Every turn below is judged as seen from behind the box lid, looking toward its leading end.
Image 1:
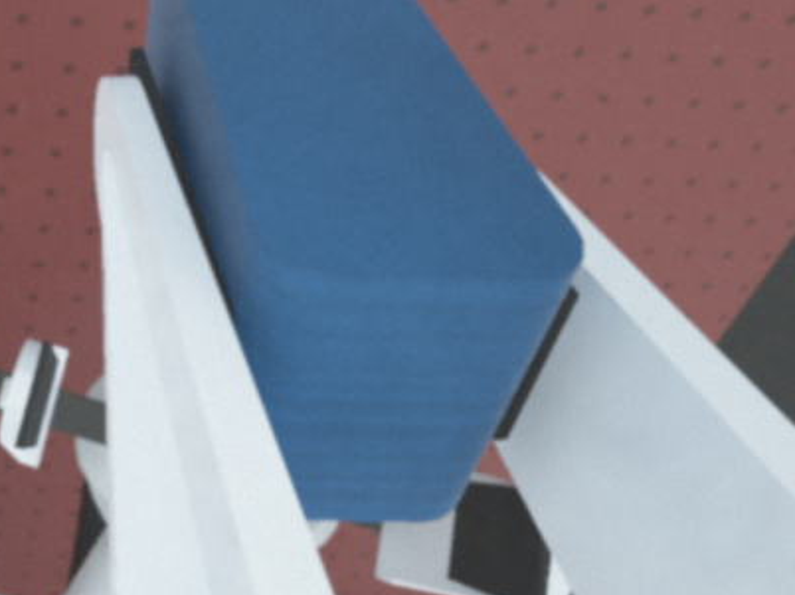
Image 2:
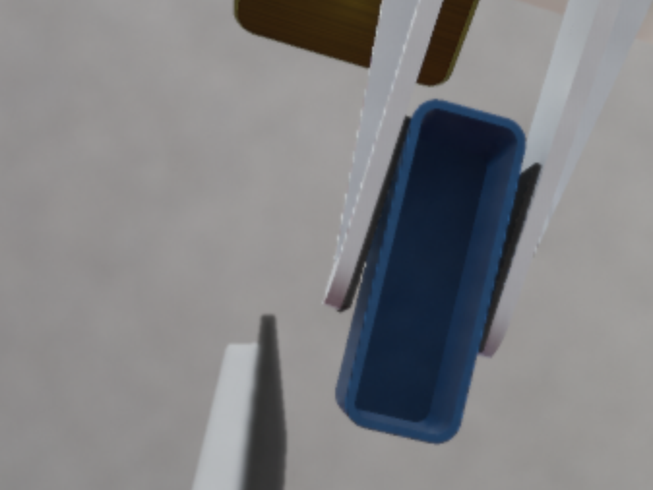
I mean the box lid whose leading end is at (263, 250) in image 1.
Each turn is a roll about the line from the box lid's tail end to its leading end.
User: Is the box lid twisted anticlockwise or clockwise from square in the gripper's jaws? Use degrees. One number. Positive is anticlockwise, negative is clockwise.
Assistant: -4.5
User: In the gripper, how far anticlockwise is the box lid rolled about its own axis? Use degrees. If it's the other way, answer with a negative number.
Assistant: -4.5
